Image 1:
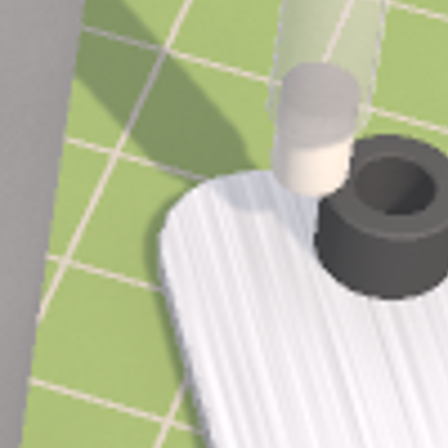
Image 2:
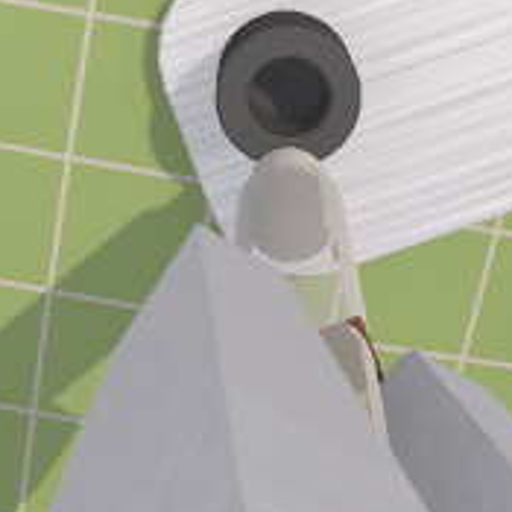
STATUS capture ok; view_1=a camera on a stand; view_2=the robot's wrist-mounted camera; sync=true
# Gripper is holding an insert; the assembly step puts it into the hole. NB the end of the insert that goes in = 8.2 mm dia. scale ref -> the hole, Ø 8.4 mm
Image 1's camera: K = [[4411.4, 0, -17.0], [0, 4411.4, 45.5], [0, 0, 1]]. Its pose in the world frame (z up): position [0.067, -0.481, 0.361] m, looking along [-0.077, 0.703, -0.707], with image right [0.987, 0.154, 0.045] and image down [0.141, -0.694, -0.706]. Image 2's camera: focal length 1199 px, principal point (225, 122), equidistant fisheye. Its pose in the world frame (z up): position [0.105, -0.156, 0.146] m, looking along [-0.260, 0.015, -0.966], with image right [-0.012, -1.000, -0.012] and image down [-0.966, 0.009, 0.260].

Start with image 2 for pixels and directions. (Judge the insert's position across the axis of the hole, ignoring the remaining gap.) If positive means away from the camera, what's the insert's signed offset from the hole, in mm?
+9.0 mm
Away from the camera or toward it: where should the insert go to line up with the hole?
Toward it
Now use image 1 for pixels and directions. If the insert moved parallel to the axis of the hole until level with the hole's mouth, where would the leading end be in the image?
(308, 171)
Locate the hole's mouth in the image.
(394, 183)
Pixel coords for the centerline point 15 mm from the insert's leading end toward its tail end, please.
(324, 67)
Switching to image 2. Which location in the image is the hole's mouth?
(288, 99)
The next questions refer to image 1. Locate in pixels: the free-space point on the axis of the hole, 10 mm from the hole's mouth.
(405, 117)
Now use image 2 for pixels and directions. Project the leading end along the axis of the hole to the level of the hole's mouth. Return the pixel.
(288, 184)
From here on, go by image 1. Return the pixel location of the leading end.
(308, 169)
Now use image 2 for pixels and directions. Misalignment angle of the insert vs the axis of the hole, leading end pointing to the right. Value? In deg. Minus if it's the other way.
1
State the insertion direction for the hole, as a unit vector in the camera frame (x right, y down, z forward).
[0.01, -0.26, 0.97]
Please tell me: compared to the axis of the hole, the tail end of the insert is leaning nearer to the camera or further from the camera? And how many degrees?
1 deg nearer
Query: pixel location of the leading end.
(288, 184)
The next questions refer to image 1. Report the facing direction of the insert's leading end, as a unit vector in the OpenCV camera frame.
[-0.06, 0.72, 0.69]
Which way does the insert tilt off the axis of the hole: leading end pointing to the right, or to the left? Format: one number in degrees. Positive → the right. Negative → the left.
-1
